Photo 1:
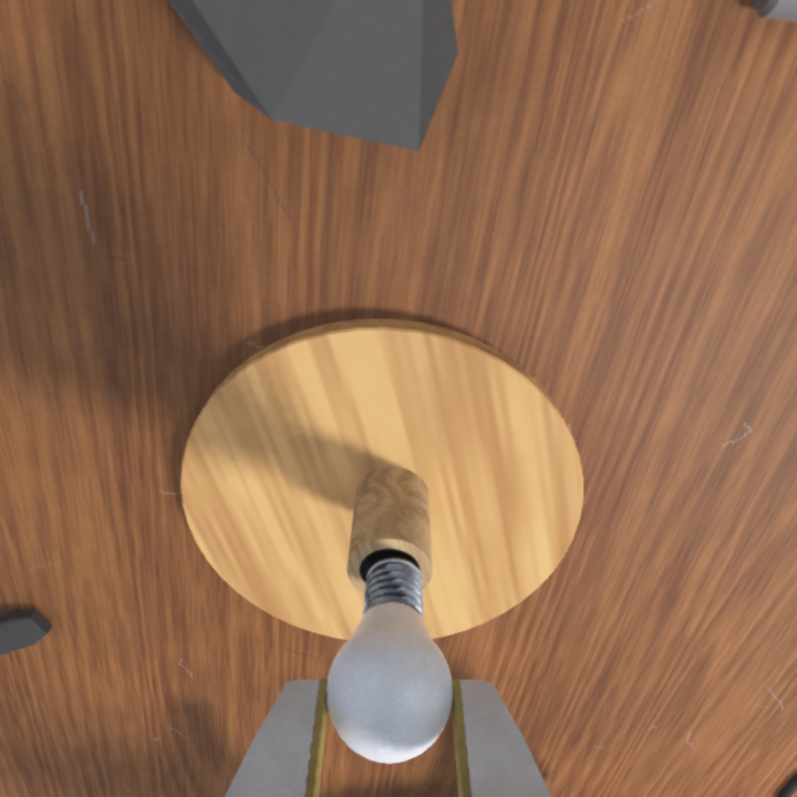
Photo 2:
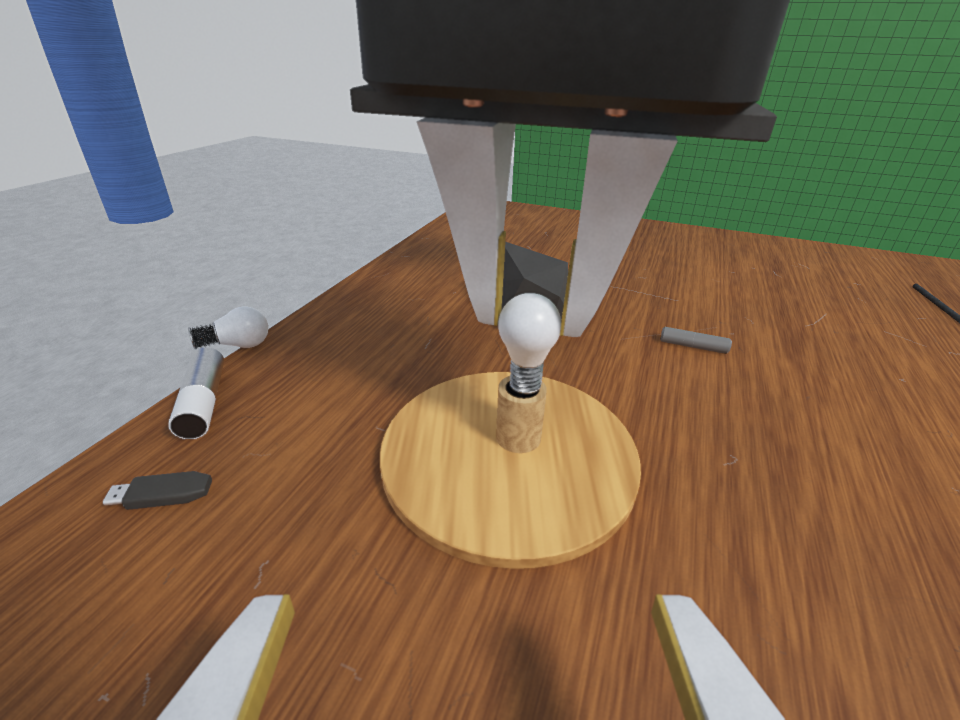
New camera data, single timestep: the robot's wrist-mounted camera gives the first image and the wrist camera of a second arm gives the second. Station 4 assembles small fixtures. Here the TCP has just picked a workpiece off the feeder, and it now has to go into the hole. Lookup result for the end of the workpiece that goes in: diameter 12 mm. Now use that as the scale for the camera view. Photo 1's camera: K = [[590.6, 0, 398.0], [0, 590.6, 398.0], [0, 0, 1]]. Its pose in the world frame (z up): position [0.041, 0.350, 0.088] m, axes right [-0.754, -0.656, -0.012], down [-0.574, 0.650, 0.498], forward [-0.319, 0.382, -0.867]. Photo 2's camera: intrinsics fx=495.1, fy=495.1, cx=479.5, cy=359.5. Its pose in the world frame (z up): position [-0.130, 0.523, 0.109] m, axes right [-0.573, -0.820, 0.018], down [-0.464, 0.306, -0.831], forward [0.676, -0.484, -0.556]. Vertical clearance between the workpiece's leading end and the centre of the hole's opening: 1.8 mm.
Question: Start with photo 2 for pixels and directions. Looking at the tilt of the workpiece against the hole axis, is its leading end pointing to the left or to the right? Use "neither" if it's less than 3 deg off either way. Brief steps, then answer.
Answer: Leading end at (525, 384)
30 mm back along its center line: (530, 313)
If it were straight, that would be at (531, 313)
The difference has a component of 1.3 px to the left
At about 2.96 px/mm, that's 1.3 / 2.96 = 0.4 mm
Its rear end leans asin(0.4 / 30) = 1° that way, so its leading end points to the right
=> neither
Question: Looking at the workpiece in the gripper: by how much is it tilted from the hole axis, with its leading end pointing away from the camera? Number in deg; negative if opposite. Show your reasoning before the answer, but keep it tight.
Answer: If it were straight, the workpiece would be seen about 54° from end-on
It's seen about 54° from end-on
Its rear end leans 54 - 54 = 0°
=> 0
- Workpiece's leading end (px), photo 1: (394, 577)
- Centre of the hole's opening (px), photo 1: (389, 571)
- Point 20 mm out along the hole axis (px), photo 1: (387, 653)
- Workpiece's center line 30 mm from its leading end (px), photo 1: (388, 714)
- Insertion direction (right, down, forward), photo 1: [0.01, -0.50, 0.87]
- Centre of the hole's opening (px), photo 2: (522, 388)
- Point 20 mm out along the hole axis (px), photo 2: (526, 342)
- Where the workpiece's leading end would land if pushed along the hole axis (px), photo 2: (525, 388)
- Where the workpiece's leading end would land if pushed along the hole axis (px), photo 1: (394, 570)
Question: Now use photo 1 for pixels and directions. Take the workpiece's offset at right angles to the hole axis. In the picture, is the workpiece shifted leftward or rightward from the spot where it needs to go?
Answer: It's shifted rightward.
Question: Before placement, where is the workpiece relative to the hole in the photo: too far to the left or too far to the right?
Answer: It's too far to the right.
